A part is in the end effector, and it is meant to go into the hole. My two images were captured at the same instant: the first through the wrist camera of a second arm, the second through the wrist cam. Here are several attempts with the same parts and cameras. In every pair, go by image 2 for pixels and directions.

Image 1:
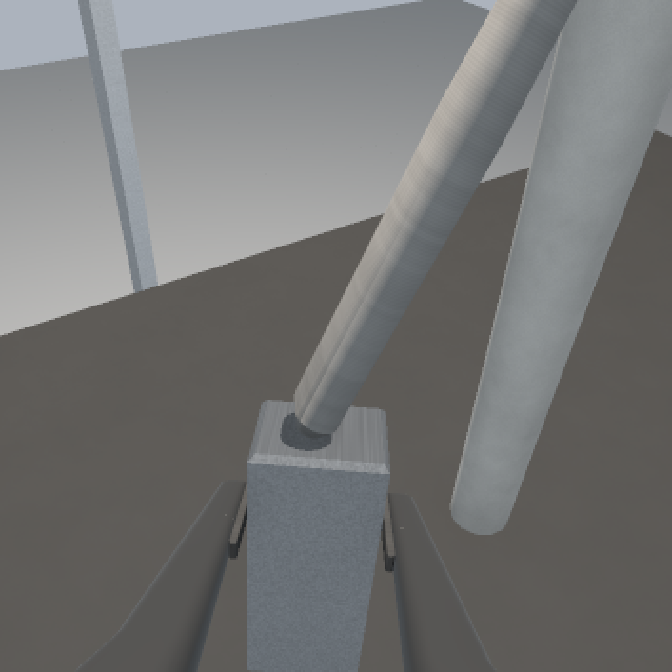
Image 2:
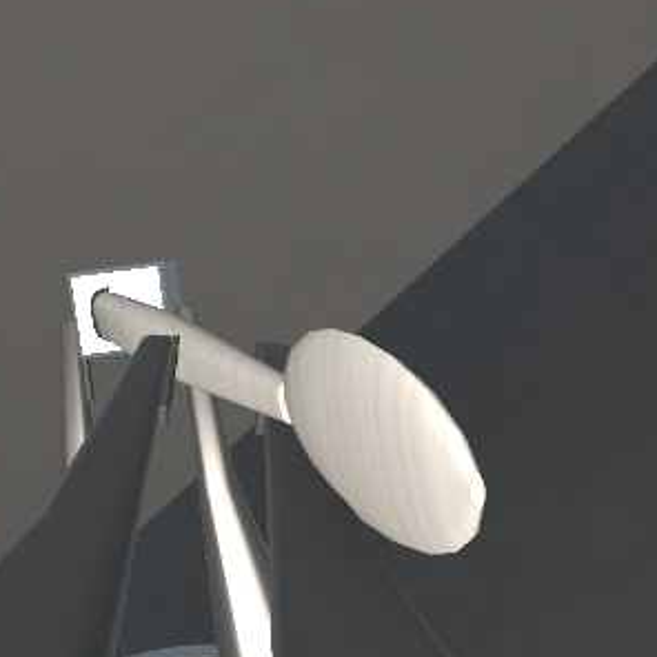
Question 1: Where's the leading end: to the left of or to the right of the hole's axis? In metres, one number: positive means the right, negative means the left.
0.000
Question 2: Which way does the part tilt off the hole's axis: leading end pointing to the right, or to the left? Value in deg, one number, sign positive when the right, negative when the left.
-21
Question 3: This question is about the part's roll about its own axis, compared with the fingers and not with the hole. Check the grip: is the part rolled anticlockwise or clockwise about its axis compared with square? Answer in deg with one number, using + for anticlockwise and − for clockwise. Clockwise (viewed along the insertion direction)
+20
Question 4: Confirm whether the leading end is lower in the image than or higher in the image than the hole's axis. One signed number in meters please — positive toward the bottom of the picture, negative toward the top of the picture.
0.000
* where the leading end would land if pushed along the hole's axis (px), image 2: (109, 315)

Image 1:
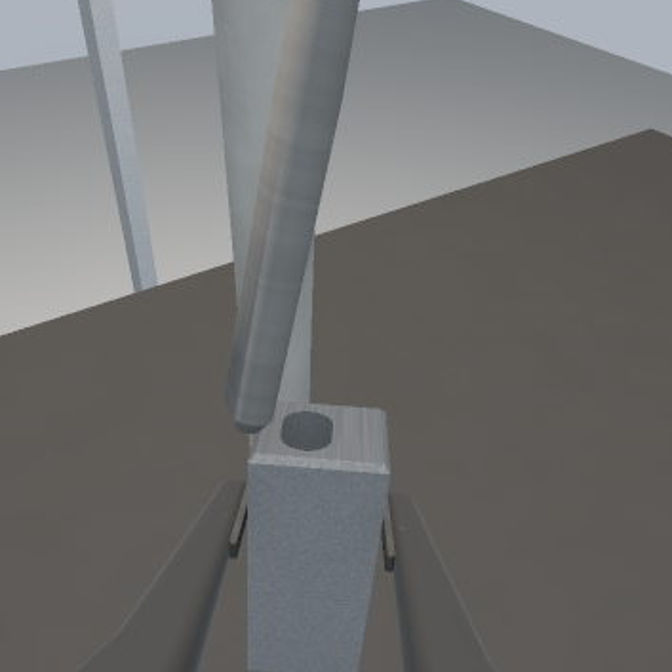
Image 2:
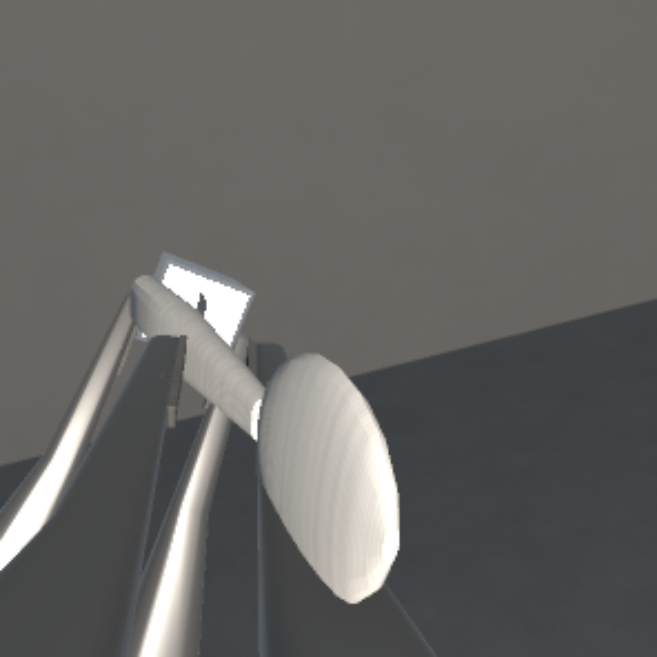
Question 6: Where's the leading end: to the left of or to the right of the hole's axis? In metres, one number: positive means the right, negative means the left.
-0.013
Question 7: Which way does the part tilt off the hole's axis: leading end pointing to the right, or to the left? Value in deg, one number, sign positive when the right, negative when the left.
-9
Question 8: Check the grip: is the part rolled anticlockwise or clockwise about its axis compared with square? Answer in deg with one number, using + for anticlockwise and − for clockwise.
-1
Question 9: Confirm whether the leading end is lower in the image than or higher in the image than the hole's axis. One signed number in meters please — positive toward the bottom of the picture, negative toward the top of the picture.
-0.005
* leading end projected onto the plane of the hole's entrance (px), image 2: (143, 298)

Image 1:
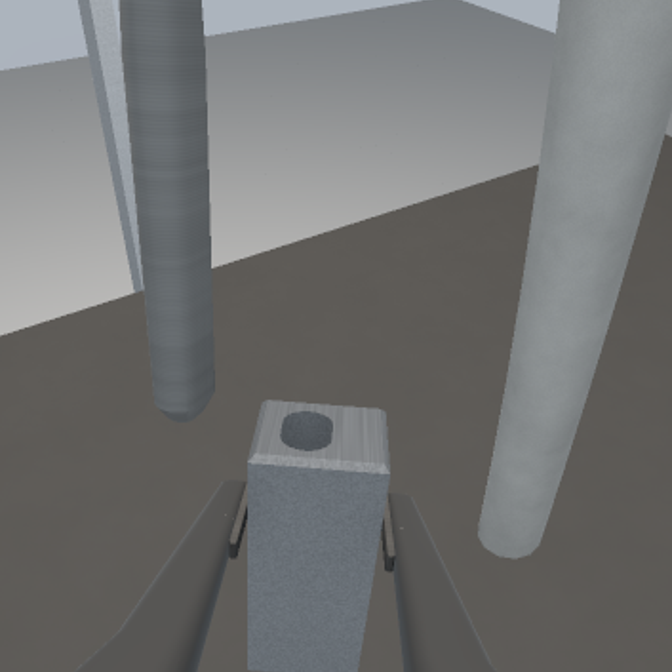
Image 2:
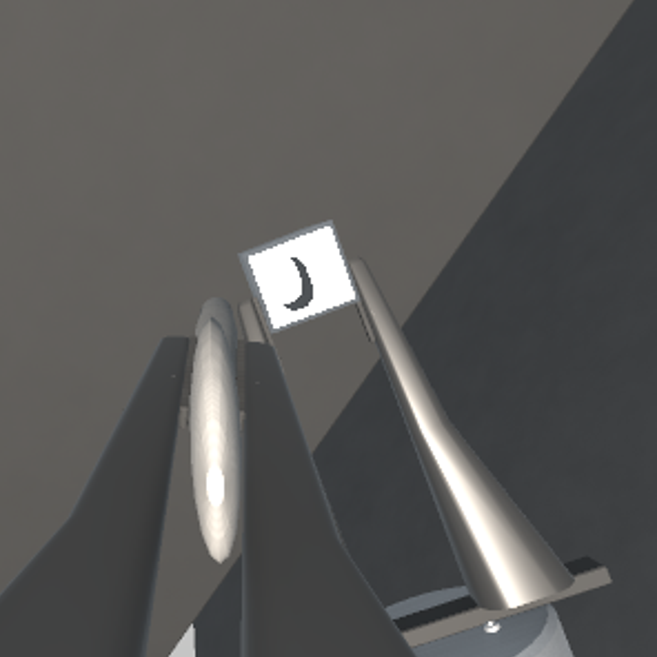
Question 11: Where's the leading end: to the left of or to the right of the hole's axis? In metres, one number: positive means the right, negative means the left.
-0.023
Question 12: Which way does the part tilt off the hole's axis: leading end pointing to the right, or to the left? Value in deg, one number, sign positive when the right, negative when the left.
0
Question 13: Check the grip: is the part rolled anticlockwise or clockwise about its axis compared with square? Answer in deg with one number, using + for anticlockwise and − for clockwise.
+7
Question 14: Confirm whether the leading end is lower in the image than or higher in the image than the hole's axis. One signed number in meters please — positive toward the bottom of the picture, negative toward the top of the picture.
+0.012
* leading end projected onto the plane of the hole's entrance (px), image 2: (217, 320)

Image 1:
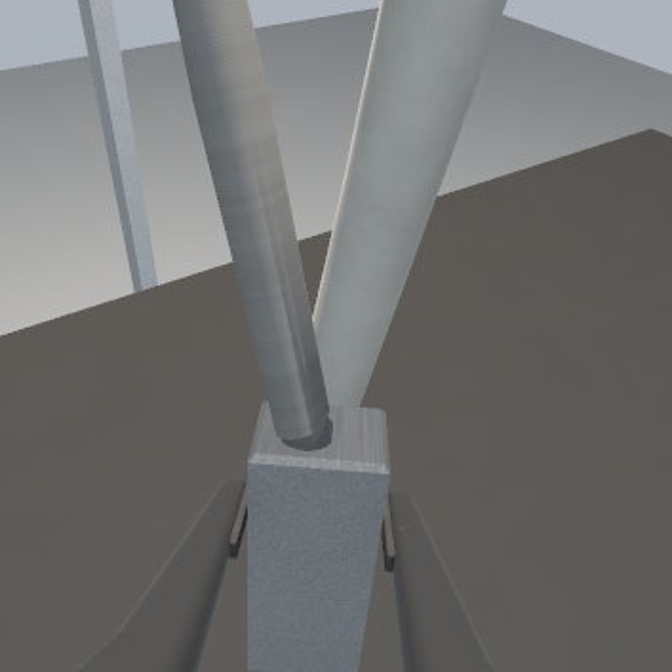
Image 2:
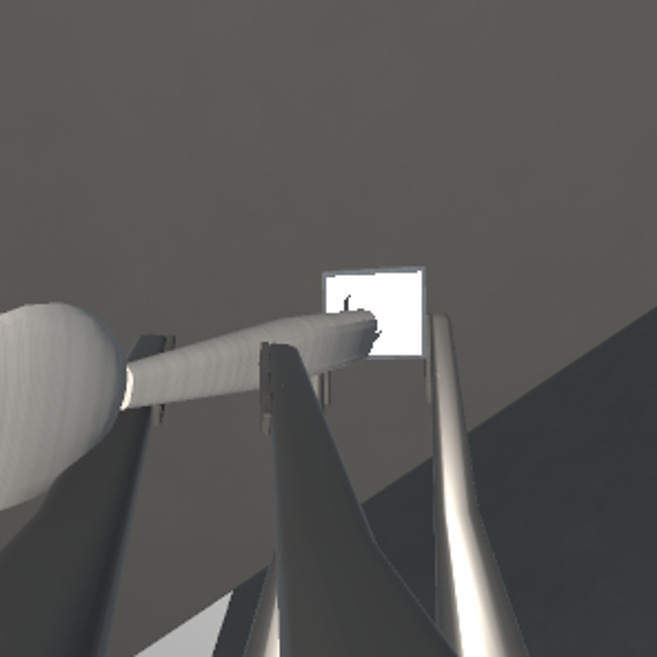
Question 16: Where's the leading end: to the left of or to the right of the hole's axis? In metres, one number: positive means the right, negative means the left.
0.000
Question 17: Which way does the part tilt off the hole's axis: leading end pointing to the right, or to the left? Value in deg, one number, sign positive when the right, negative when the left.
+15
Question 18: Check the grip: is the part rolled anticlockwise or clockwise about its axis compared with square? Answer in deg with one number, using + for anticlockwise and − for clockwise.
-7
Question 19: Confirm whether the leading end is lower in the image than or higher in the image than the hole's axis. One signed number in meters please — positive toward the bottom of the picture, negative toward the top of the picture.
+0.005
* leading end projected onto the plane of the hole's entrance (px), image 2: (363, 333)

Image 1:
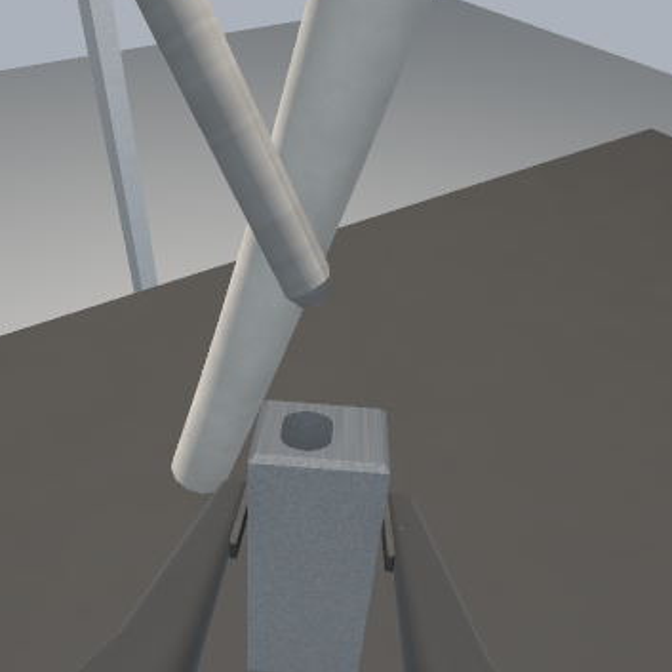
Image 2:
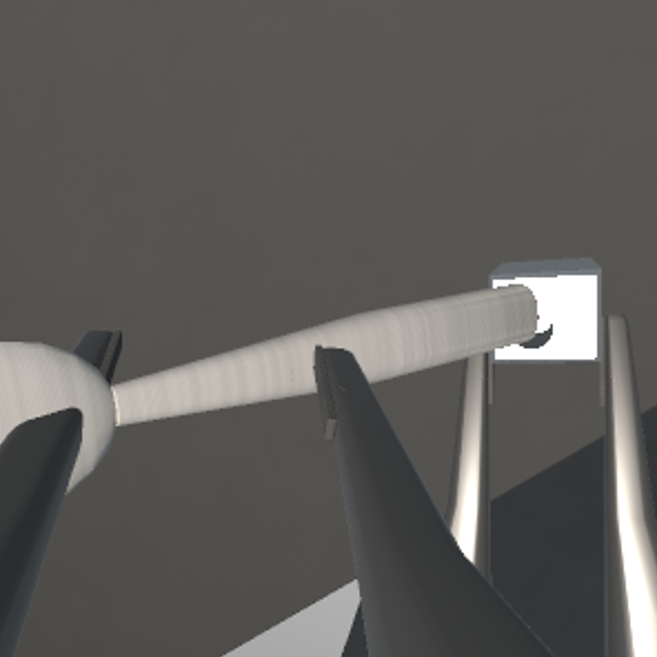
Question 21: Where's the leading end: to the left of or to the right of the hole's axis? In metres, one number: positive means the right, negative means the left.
-0.001
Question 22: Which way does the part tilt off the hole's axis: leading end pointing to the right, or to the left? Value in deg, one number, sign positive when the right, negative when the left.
+29
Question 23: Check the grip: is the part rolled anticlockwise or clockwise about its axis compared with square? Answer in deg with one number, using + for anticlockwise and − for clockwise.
+20
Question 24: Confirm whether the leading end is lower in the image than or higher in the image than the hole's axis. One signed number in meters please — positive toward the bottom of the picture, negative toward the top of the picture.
-0.006
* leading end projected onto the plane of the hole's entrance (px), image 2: (530, 300)

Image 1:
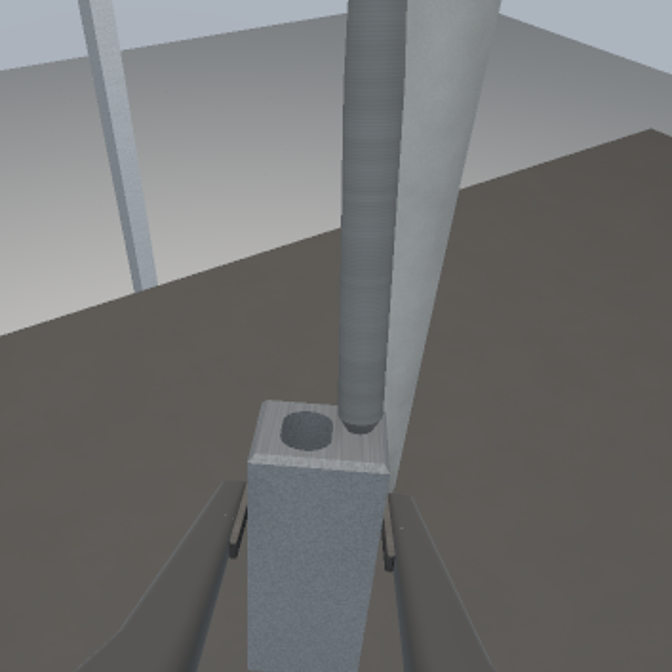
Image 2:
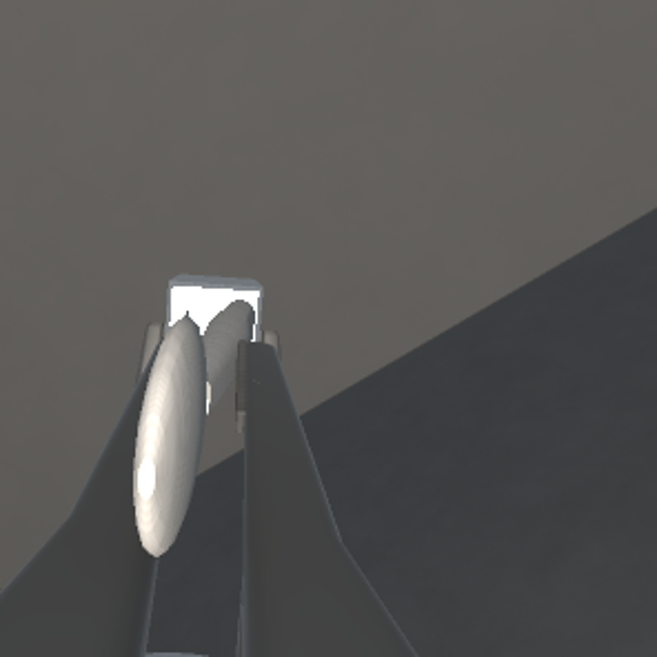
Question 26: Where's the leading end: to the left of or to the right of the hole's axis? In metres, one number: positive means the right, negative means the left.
+0.012
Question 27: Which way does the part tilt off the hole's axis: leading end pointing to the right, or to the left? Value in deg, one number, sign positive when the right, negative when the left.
+4
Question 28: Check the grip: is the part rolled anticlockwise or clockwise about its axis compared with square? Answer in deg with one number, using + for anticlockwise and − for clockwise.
0
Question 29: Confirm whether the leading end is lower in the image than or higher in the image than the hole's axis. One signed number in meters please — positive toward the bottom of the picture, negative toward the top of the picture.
-0.002
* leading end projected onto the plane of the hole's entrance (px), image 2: (239, 323)
